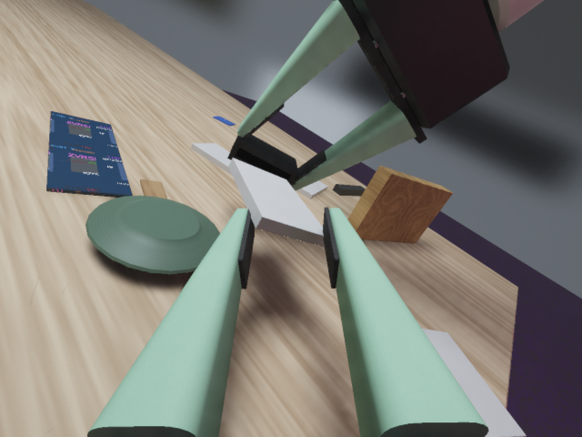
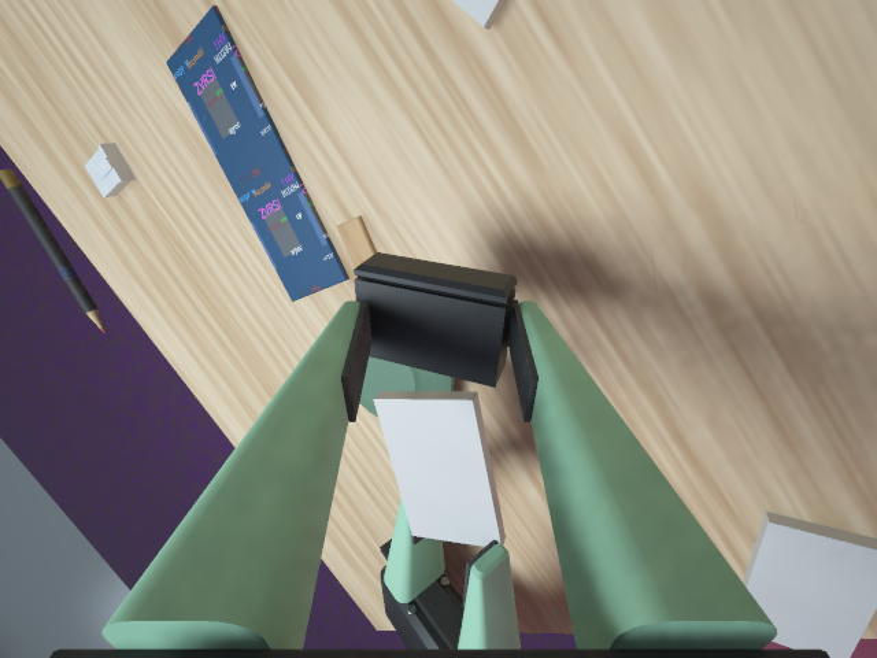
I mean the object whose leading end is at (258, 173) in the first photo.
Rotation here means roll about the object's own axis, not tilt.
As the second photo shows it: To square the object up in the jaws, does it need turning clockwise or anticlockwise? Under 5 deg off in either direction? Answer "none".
Clockwise

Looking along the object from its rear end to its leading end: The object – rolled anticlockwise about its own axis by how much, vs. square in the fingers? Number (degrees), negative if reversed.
-31

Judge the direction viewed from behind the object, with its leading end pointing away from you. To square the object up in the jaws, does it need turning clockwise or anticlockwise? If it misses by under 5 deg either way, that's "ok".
Anticlockwise

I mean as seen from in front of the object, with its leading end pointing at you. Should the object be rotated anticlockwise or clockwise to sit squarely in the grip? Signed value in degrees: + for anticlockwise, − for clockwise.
-31

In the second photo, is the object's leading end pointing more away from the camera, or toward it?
Toward
